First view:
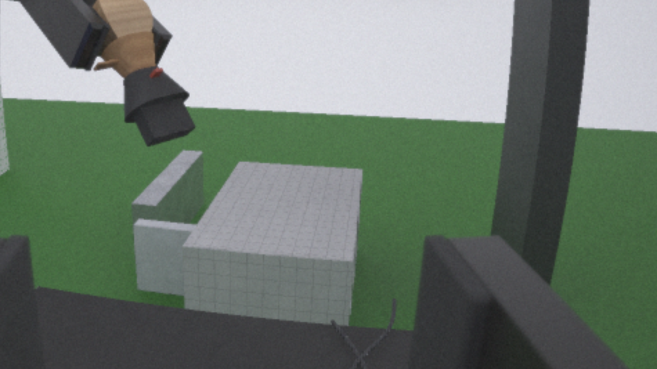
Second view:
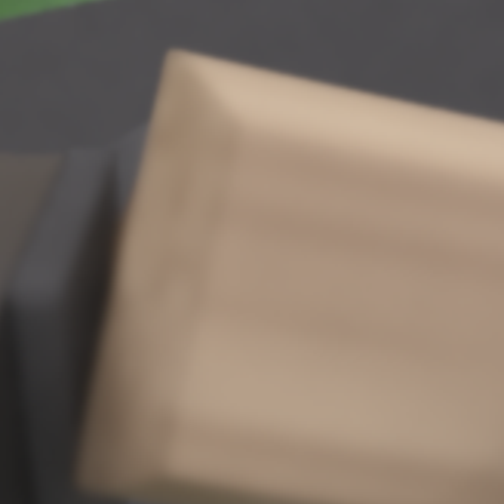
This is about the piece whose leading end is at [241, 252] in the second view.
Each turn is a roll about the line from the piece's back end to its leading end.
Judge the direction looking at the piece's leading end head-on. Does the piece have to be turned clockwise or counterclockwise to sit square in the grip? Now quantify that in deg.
12° clockwise

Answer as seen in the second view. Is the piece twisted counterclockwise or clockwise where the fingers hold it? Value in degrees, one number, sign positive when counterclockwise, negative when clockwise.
-12
